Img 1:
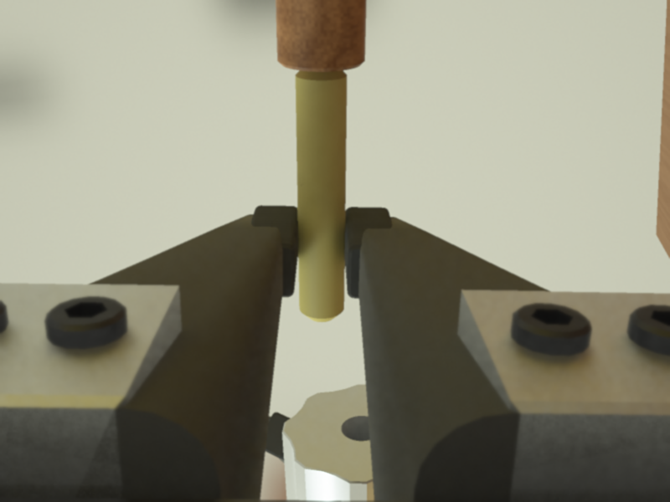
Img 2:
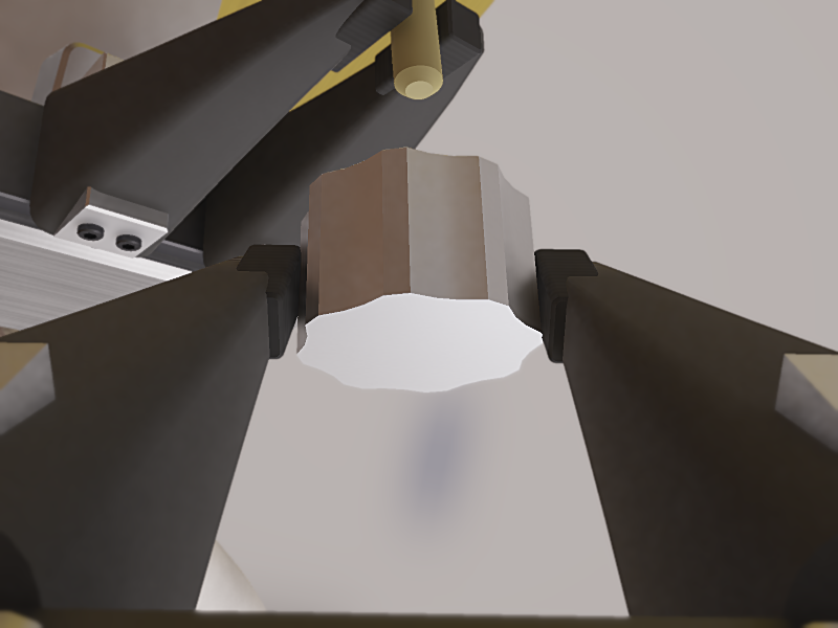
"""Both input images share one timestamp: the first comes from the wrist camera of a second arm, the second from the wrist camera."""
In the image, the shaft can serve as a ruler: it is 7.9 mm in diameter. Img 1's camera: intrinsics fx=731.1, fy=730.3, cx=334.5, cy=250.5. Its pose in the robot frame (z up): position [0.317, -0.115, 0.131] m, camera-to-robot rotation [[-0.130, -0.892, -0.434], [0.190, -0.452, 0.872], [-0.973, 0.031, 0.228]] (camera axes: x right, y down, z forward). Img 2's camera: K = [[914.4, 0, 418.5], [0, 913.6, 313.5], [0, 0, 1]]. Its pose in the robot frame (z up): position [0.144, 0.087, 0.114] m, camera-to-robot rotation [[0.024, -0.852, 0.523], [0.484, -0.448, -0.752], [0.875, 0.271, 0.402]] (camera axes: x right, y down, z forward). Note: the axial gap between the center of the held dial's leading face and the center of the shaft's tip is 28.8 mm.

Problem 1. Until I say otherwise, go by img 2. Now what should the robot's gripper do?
Tilt the held dial's back end 3 degrees right, pivoting on its leading end. Move the held dial 2.2 mm right and 9.0 mm away from the camera. Then guide it straight on.
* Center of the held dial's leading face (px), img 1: [361, 428]
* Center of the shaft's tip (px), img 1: [321, 315]
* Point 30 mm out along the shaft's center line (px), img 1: [322, 449]
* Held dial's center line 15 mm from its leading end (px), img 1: [362, 487]
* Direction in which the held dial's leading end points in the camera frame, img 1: [-0.03, -0.92, -0.40]
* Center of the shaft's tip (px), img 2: [419, 90]
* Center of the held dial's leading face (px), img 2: [414, 213]
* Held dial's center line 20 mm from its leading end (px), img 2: [418, 346]
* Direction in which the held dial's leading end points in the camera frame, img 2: [-0.03, -0.90, 0.43]
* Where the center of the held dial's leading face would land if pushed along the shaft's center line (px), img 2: [401, 52]
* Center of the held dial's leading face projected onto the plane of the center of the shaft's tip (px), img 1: [364, 301]

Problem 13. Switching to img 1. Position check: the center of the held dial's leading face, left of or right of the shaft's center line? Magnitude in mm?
Right, 7.7 mm
